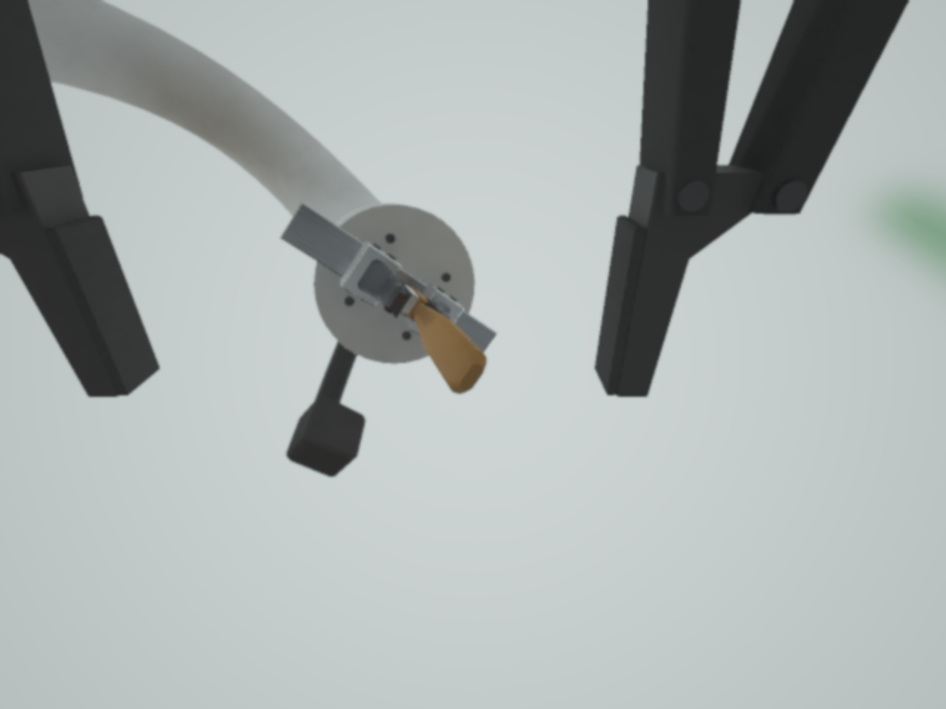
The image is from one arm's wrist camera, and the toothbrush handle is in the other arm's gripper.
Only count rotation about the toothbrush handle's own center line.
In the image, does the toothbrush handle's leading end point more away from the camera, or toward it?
toward
